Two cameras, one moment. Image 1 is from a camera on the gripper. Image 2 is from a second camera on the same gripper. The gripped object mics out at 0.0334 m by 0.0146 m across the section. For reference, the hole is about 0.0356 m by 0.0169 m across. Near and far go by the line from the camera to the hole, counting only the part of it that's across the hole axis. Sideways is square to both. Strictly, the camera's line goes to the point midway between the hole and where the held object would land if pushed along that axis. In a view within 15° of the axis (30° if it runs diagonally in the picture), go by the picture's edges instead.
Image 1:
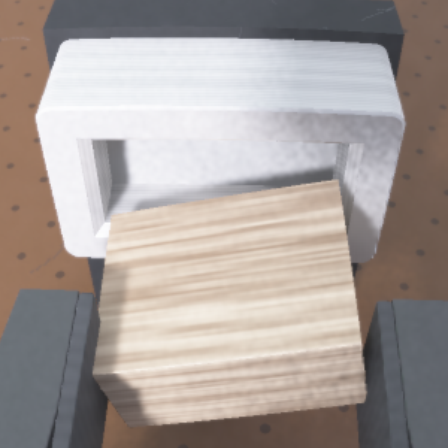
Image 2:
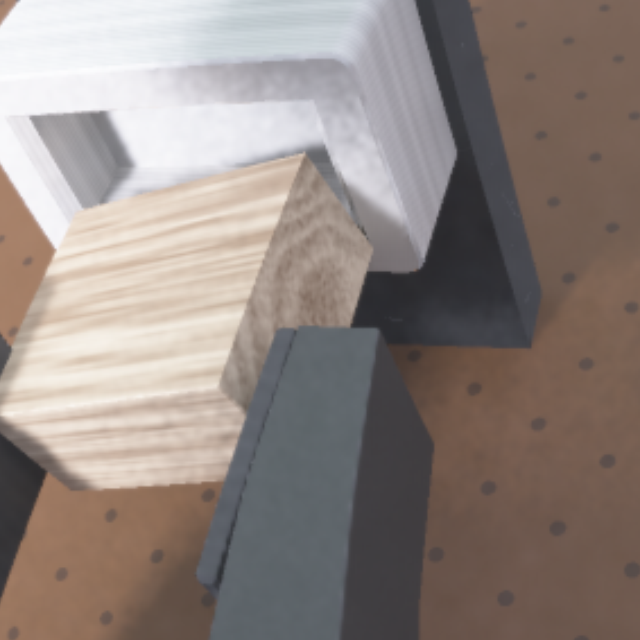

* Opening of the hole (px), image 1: (219, 192)
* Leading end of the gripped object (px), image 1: (232, 229)
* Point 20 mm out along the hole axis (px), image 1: (215, 304)
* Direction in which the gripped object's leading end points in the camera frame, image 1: [0.01, -0.78, 0.62]
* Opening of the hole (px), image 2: (180, 177)
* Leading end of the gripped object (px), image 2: (217, 228)
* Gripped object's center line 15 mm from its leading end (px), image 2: (172, 339)
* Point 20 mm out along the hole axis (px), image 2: (108, 330)
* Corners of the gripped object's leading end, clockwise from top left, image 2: (76, 210), (305, 151), (373, 247), (148, 290)
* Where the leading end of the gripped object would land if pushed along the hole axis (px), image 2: (219, 224)
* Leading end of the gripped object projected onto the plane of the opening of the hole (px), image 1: (232, 227)

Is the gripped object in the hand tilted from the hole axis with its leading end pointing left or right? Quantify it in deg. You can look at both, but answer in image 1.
1 deg left

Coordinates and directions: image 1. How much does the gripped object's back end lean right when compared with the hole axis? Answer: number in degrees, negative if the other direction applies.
1

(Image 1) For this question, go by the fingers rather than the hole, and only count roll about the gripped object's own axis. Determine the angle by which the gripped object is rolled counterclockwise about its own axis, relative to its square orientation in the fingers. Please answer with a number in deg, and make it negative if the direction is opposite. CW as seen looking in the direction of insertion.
13

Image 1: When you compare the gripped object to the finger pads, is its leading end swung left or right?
Left

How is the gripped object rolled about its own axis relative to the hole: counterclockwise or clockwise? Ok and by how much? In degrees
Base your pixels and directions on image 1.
13 deg counterclockwise

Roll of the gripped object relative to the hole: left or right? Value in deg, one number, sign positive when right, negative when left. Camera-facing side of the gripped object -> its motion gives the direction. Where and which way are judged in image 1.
-13

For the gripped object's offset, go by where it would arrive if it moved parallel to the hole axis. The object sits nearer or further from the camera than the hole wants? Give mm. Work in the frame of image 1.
Further, 7 mm.

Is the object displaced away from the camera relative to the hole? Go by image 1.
Yes
